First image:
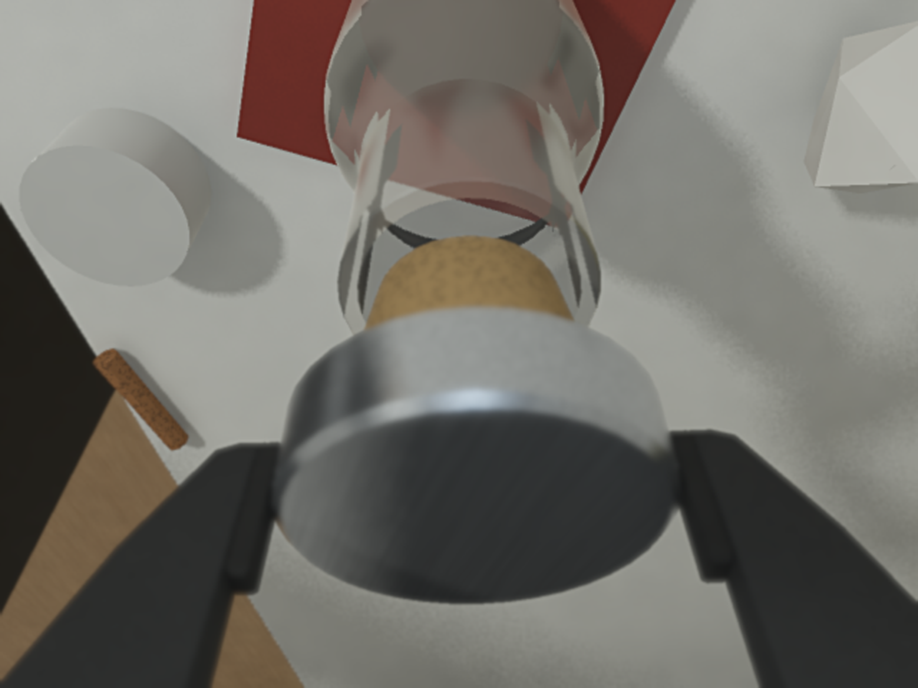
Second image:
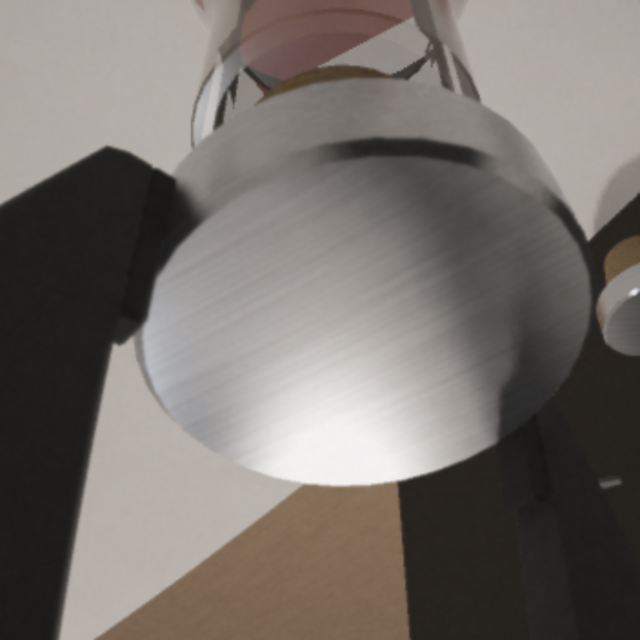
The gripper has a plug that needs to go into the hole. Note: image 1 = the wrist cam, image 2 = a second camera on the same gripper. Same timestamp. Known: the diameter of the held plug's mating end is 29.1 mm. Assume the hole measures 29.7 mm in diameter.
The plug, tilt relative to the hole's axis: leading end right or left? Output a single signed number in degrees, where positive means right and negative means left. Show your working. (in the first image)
Leading end at [468, 307]
30 mm back along its center line: [476, 514]
If it were straight, that would be at [473, 495]
The difference has a component of 2.4 px right
At about 10.02 px/mm, that's 2.4 / 10.02 = 0.2 mm
Its back end leans asin(0.2 / 30) = 0° that way
Answer: 0
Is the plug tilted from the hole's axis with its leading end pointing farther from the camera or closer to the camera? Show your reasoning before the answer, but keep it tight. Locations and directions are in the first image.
Leading end at [468, 307]
30 mm back along its center line: [476, 514]
If it were straight, that would be at [473, 495]
The difference has a component of 20.8 px farther from the camera
At about 6.08 px/mm, that's 20.8 / 6.08 = 3.4 mm
Its back end leans asin(3.4 / 30) = 7° that way, so its leading end points closer to the camera
Answer: Closer
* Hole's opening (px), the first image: [469, 297]
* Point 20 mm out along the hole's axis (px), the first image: [472, 405]
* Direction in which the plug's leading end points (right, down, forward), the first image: [-0.02, -0.74, 0.68]
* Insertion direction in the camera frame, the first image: [-0.01, -0.65, 0.76]
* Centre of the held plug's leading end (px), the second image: [338, 158]
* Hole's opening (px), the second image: [338, 143]
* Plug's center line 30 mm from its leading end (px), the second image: [371, 341]
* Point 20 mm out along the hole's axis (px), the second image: [343, 262]
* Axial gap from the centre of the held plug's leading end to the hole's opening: 2.5 mm
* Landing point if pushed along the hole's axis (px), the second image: [338, 145]
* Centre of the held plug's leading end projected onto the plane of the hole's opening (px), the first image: [467, 296]
